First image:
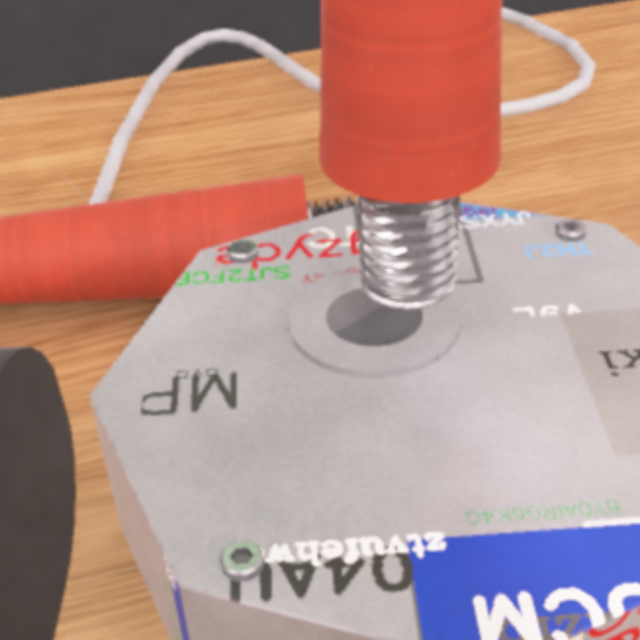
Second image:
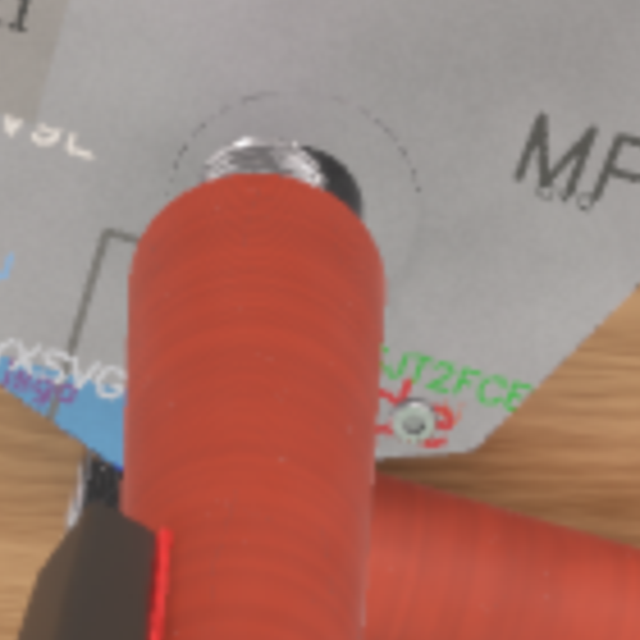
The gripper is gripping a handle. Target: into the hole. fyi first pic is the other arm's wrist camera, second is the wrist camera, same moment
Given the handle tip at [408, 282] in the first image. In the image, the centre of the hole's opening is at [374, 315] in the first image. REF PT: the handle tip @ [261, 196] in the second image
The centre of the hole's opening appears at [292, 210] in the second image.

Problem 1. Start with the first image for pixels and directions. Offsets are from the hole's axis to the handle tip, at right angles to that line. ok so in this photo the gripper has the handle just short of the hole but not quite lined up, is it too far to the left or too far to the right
too far to the right
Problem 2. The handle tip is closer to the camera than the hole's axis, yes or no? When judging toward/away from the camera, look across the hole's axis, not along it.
yes
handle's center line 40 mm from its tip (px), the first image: [410, 52]
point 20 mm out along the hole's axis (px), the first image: [372, 218]
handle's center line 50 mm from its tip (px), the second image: [250, 414]
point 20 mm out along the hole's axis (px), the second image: [290, 285]
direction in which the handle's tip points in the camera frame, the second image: [0.09, -0.43, 0.90]
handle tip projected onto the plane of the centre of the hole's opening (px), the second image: [262, 160]
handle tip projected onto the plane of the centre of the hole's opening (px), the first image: [407, 331]
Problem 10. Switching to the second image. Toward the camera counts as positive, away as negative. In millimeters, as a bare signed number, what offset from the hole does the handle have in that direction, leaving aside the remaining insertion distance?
6.3
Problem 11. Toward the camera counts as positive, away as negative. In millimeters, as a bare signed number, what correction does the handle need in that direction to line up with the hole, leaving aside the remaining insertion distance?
-6.3
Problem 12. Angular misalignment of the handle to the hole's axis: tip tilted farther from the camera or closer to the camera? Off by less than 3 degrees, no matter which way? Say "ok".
ok
